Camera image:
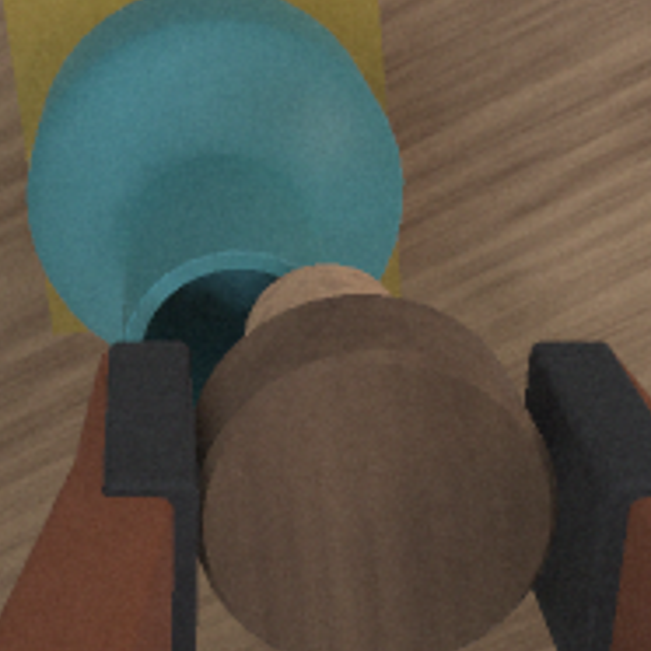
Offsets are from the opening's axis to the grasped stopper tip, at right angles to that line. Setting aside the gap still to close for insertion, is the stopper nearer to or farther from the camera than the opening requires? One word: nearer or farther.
nearer
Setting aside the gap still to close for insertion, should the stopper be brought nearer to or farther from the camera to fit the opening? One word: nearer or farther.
farther
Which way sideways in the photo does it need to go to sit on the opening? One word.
left
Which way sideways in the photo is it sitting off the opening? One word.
right
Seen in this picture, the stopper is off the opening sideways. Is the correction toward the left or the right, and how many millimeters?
Toward the left, 11.9 mm
